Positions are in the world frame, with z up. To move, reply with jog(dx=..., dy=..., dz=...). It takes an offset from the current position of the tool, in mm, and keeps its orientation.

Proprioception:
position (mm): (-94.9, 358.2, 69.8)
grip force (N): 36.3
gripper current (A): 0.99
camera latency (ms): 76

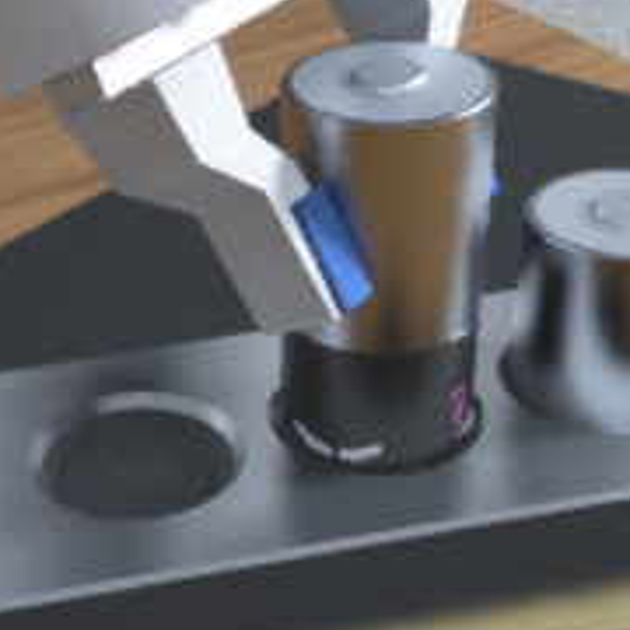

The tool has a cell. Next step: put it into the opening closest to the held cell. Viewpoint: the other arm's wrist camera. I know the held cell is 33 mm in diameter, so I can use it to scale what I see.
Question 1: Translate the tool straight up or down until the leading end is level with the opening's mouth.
jog(dx=0.0, dy=0.0, dz=-0.9)
